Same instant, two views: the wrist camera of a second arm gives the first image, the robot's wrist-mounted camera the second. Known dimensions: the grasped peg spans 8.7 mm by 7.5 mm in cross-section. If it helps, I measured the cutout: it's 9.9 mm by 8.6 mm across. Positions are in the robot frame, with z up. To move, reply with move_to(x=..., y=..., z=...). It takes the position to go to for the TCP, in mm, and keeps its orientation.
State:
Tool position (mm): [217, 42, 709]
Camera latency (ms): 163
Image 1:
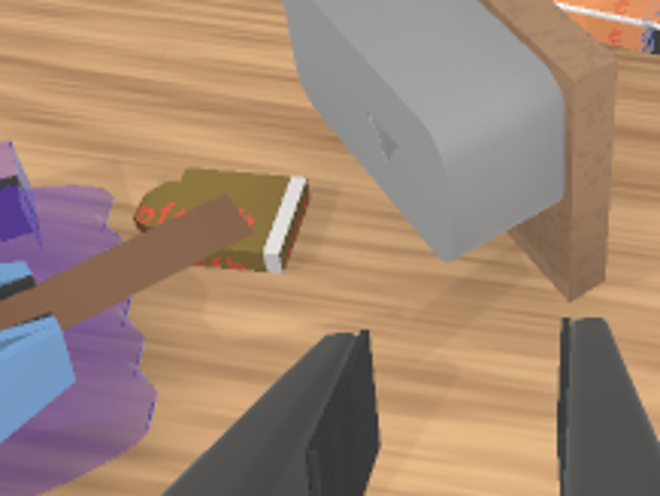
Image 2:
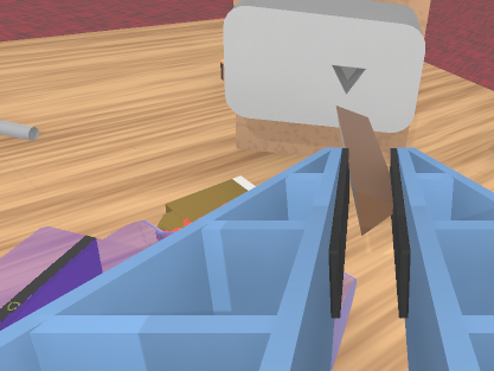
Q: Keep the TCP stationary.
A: move_to(x=217, y=42, z=709)
